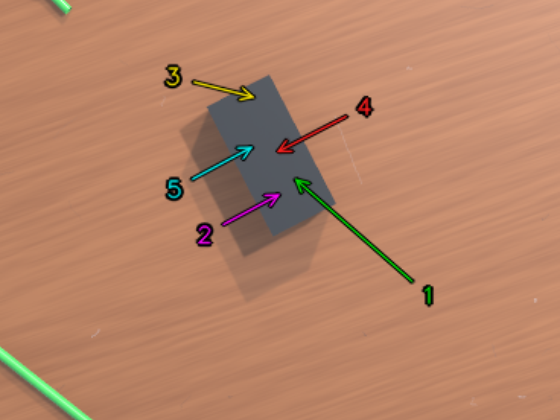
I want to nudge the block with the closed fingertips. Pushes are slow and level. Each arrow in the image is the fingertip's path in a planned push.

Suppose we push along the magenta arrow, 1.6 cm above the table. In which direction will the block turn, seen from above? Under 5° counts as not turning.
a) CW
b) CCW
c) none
b
